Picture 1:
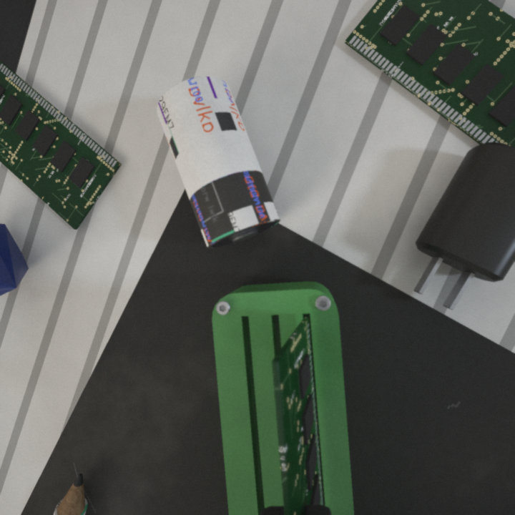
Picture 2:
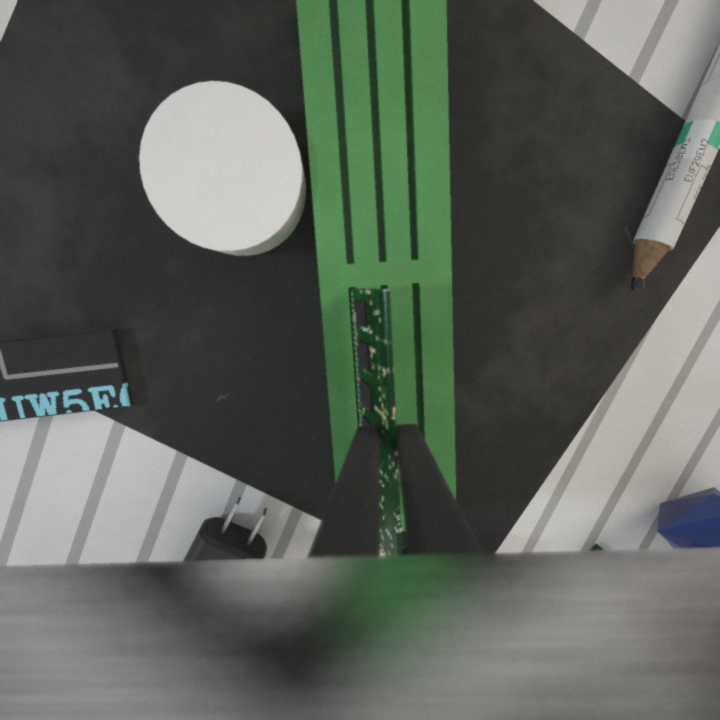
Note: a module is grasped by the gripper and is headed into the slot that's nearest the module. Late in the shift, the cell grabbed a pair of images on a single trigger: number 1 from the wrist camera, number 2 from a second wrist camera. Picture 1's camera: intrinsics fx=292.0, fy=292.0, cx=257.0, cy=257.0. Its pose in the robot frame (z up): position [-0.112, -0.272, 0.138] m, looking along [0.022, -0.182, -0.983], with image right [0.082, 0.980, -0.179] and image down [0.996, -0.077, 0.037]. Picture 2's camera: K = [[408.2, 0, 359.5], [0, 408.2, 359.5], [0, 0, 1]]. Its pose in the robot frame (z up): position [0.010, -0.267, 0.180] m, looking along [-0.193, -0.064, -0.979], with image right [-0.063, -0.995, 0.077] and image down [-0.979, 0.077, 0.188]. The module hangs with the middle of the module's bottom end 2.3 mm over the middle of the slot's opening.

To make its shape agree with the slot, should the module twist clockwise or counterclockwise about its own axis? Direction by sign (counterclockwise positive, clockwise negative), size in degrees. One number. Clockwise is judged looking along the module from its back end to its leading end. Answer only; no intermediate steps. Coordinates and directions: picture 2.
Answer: 0
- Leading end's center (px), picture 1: [315, 438]
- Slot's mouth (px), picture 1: [315, 433]
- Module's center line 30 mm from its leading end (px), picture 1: [301, 505]
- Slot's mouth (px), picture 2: [360, 407]
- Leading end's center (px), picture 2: [360, 408]
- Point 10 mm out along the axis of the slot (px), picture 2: [362, 415]
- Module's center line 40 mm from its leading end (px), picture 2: [391, 447]
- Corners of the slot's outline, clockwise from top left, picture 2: [348, 290], [356, 289], [370, 511], [363, 512]
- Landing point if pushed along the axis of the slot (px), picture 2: [360, 406]
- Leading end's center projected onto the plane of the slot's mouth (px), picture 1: [315, 434]
